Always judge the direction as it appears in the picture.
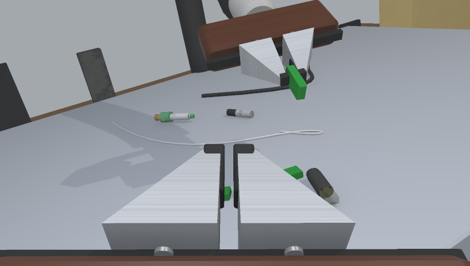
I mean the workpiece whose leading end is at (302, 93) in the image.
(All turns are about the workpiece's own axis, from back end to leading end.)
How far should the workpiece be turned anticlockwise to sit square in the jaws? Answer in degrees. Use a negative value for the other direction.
7

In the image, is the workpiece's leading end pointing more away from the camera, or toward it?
toward

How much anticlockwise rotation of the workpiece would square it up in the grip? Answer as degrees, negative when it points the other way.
7
